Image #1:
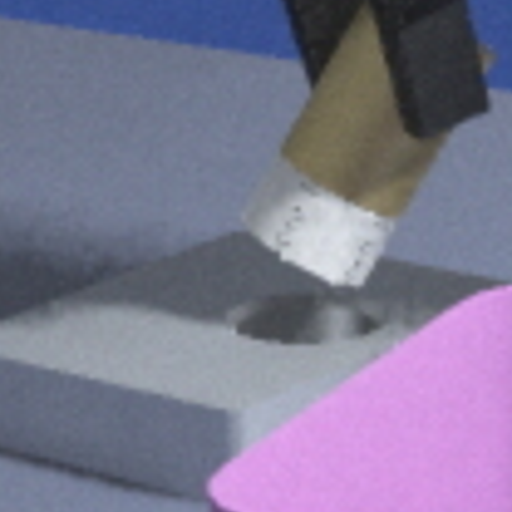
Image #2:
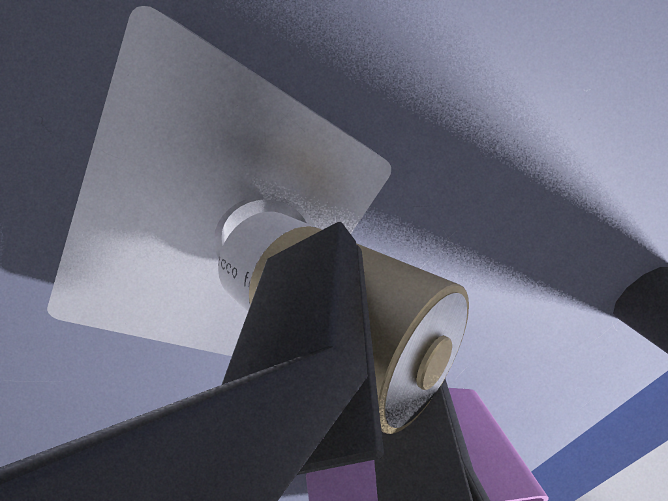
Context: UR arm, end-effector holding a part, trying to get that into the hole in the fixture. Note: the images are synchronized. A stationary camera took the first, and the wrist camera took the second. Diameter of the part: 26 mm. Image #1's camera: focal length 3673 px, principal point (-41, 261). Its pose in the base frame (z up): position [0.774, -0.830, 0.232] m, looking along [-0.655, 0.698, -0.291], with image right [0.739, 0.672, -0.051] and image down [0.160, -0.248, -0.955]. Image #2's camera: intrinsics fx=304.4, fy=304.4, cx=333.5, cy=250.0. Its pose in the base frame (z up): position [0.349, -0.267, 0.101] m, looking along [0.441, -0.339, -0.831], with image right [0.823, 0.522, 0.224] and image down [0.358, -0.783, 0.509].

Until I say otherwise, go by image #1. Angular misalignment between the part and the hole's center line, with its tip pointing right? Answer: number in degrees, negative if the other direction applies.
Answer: -31

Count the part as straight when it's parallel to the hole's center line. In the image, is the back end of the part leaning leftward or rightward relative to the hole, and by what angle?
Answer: Rightward, 31°
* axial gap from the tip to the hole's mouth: 12.4 mm
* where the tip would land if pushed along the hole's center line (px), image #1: (302, 314)
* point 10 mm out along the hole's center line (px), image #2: (269, 260)
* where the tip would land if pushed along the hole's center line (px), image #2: (263, 237)
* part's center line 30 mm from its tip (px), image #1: (380, 114)
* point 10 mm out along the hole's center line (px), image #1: (305, 267)
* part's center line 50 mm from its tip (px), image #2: (431, 360)
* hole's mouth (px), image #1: (306, 318)
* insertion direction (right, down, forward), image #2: [-0.22, -0.51, 0.83]

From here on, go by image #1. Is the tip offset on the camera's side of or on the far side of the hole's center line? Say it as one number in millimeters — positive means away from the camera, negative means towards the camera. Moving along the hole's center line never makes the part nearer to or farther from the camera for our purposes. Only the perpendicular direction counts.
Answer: 2.5

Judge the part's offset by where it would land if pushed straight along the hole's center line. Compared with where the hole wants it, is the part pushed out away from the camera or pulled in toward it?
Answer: Pushed out
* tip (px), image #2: (264, 258)
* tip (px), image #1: (300, 251)

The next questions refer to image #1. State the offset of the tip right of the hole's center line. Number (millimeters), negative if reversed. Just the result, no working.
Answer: -0.8

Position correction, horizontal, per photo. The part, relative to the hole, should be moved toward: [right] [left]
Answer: Right
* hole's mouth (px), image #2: (267, 243)
